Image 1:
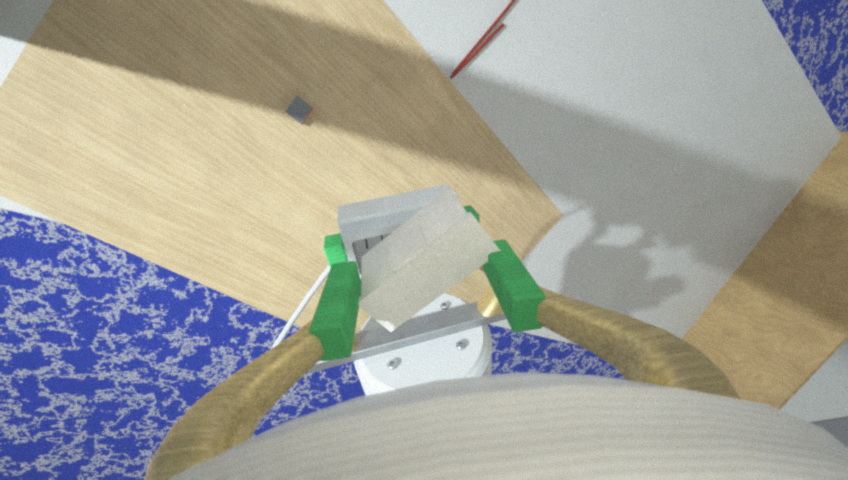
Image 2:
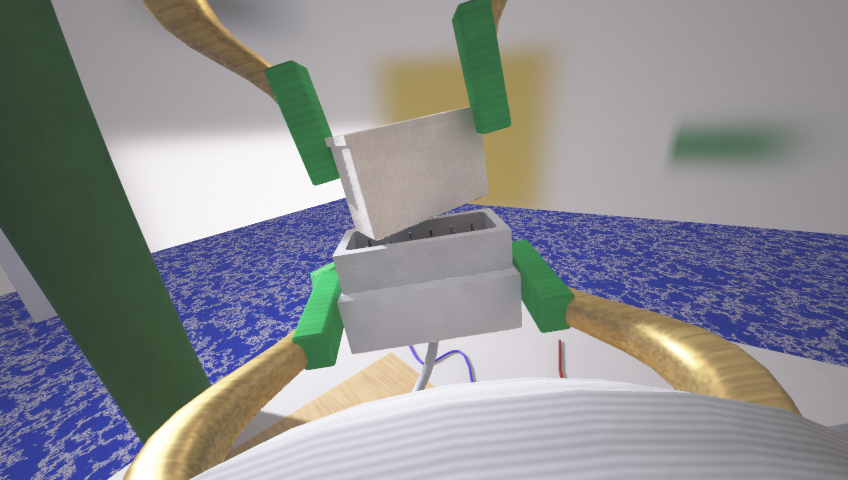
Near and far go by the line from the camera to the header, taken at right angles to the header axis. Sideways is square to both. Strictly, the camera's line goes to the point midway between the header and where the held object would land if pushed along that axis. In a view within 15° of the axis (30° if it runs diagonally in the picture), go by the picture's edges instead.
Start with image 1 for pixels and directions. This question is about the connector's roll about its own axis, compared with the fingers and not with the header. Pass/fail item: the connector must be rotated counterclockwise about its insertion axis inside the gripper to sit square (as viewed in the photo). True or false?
False
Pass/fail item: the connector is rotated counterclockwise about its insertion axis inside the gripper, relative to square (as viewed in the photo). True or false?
True
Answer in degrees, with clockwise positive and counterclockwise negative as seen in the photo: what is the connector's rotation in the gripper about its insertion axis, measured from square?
-31°
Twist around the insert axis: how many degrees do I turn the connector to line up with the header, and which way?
30°, clockwise
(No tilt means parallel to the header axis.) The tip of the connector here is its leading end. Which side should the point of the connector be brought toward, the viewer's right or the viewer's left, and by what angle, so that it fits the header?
The viewer's left, 3°
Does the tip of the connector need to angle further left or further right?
Further left
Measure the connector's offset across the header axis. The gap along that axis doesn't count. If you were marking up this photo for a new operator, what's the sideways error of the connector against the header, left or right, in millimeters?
Right, 3 mm
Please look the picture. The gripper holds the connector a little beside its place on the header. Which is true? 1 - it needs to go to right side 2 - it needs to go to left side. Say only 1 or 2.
2
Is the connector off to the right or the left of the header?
It's off to the right.
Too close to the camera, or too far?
Too close.
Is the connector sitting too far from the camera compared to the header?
No
